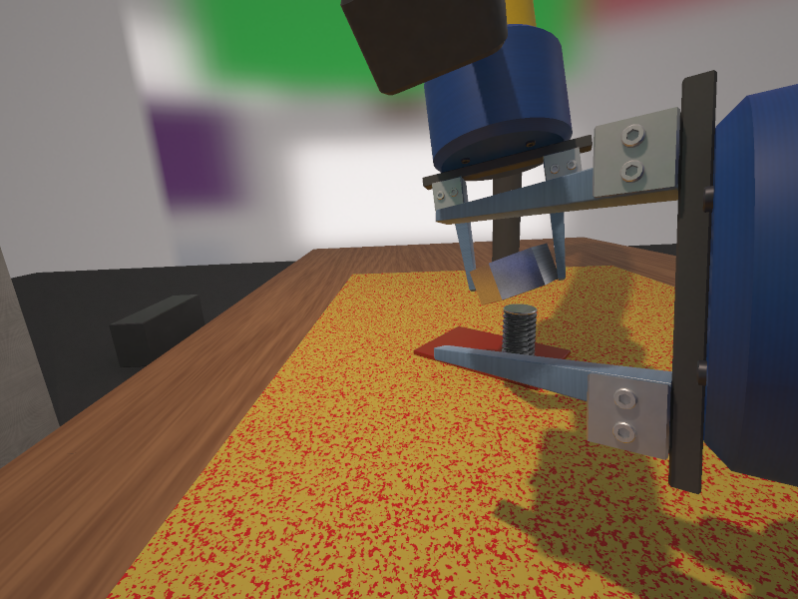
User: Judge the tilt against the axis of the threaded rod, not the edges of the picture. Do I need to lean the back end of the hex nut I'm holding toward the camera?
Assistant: Yes.

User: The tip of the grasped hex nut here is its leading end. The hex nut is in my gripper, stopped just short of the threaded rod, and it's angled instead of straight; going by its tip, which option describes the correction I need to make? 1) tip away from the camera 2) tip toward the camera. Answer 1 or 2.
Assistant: 1

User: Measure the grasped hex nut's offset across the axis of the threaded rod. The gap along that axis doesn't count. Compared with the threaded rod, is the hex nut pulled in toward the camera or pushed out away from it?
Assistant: Pulled in

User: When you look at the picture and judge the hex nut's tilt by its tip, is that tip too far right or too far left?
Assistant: The tip is too far right.
